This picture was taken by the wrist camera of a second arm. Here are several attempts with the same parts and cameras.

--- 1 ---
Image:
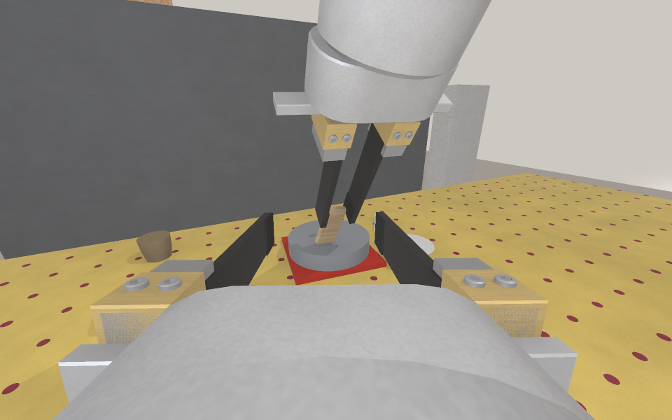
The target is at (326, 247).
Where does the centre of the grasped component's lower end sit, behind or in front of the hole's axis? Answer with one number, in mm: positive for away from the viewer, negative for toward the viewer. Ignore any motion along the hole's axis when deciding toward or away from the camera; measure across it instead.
4
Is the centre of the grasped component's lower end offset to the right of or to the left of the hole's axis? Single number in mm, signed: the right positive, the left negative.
-2
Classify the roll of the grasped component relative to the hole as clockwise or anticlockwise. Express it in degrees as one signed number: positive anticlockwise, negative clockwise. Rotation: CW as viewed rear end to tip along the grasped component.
18
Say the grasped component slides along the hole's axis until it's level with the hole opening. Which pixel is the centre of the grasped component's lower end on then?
(324, 245)

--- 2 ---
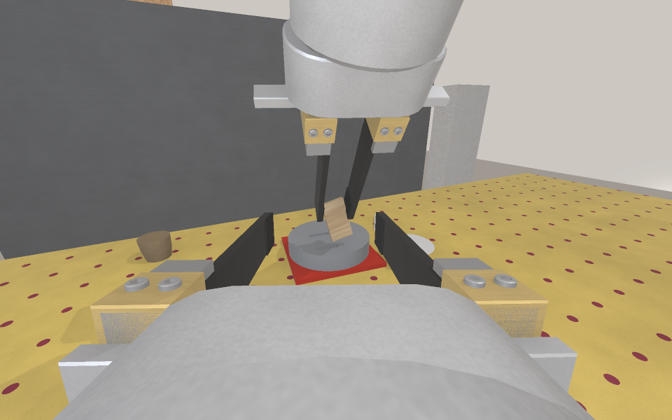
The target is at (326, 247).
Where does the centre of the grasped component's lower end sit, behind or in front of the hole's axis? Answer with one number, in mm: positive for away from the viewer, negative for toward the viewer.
4
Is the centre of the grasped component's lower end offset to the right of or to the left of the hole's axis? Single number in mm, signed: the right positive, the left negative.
15
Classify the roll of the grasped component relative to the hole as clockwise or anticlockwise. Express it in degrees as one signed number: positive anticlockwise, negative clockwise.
-1
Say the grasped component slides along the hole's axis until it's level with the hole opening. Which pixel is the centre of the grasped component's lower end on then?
(342, 245)

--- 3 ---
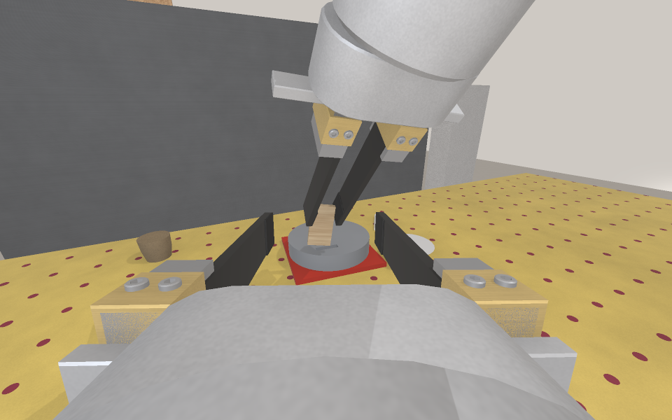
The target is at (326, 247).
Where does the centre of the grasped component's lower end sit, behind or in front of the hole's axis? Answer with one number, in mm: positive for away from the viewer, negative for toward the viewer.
-9
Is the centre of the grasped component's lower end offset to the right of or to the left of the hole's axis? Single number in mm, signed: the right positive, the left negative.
-8
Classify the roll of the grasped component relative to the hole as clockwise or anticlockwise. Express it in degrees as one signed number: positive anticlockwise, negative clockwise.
-10
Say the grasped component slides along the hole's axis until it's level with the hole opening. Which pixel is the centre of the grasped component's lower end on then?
(319, 252)

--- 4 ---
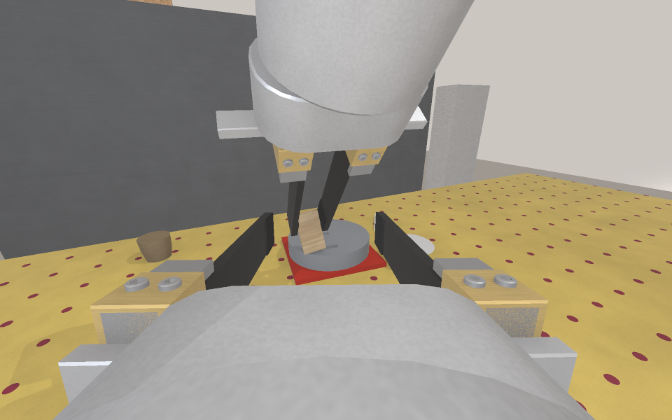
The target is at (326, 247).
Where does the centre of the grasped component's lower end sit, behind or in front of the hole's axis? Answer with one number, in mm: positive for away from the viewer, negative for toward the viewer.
-9
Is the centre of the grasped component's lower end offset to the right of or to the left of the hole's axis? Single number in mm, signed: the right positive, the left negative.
-11
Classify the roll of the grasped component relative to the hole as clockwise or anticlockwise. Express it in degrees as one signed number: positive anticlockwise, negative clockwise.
-1
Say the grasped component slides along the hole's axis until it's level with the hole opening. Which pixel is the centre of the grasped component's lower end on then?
(315, 252)

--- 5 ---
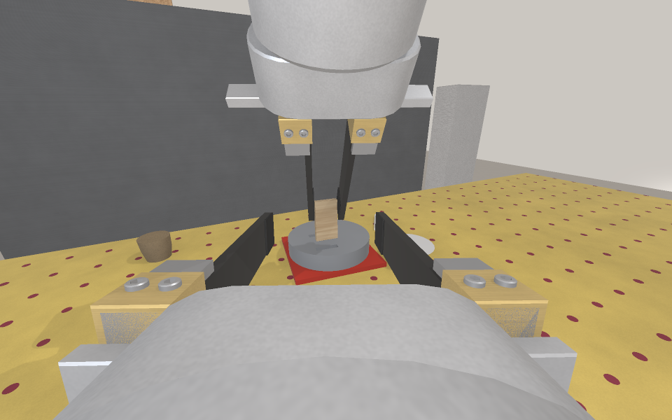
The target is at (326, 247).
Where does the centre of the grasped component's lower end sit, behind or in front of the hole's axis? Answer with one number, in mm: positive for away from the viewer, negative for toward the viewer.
0
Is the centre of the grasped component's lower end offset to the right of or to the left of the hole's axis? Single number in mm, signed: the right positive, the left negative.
0
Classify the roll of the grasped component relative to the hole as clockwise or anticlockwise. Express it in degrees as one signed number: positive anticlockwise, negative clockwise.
0
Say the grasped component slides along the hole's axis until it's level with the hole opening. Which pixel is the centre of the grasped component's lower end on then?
(326, 247)

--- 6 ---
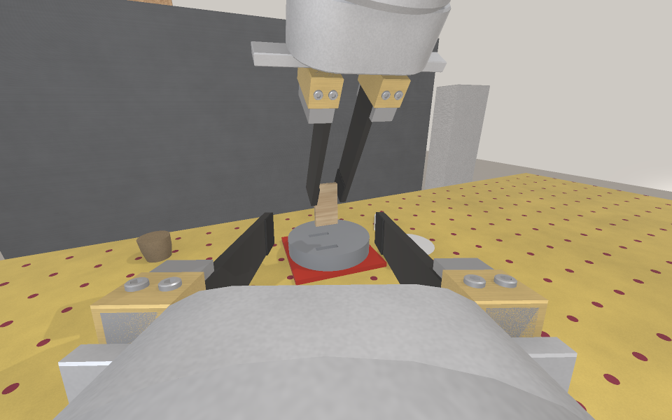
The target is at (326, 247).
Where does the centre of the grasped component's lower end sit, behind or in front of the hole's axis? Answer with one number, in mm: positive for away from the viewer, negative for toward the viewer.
0
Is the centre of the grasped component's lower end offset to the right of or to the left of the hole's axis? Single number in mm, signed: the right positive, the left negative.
0
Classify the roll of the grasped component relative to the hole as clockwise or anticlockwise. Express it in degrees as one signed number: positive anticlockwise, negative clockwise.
0
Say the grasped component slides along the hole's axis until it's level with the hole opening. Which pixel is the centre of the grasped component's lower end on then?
(326, 247)

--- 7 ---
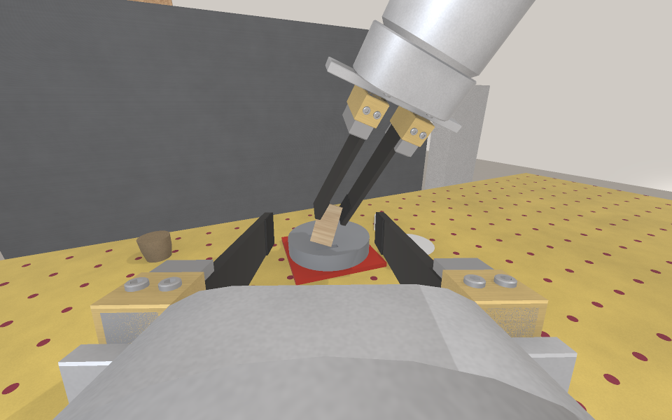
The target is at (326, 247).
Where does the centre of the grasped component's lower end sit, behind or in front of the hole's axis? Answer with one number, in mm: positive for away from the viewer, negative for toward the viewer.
-1
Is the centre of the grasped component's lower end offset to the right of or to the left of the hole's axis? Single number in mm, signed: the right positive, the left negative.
-6
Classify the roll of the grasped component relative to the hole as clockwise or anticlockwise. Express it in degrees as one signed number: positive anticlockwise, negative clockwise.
-22
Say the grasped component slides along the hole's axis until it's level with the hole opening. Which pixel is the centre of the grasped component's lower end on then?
(320, 248)
